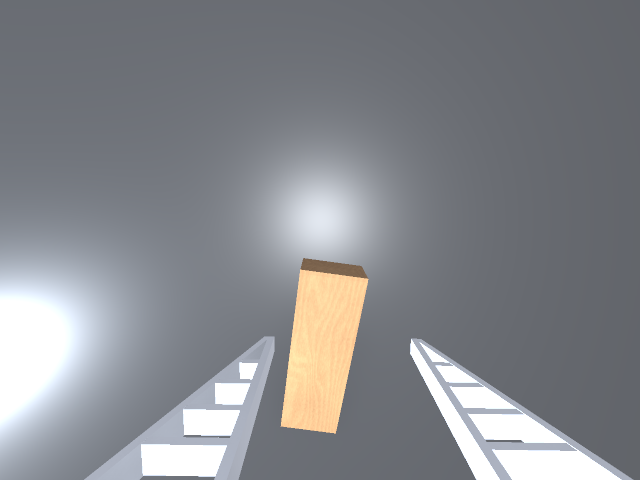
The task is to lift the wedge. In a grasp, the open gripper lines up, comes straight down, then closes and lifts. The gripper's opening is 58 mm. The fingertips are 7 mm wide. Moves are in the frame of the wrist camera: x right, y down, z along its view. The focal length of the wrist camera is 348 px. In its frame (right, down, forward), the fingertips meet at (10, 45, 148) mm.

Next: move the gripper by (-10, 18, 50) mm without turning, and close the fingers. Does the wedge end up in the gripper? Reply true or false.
true

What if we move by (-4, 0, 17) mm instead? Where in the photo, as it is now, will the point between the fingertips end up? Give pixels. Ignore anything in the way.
(330, 334)

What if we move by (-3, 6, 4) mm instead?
(334, 355)

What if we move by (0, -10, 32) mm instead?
(338, 306)

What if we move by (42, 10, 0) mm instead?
(442, 367)
